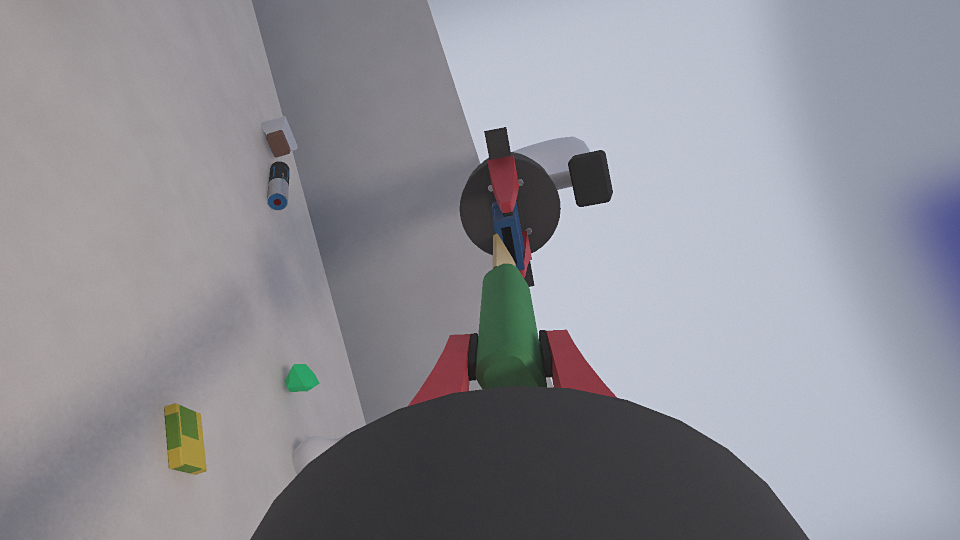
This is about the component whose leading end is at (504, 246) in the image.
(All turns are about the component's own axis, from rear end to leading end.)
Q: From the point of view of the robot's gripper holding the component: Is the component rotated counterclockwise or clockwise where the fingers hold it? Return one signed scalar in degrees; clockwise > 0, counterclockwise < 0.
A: -28

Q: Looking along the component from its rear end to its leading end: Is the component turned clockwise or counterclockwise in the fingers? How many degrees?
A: Counterclockwise, 28 degrees

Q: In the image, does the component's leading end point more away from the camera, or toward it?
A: Away

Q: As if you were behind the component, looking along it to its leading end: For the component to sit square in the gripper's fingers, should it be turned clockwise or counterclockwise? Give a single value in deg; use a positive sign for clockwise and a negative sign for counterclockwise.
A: +28

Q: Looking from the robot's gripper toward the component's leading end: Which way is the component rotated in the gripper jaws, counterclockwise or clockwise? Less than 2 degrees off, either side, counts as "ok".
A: Counterclockwise
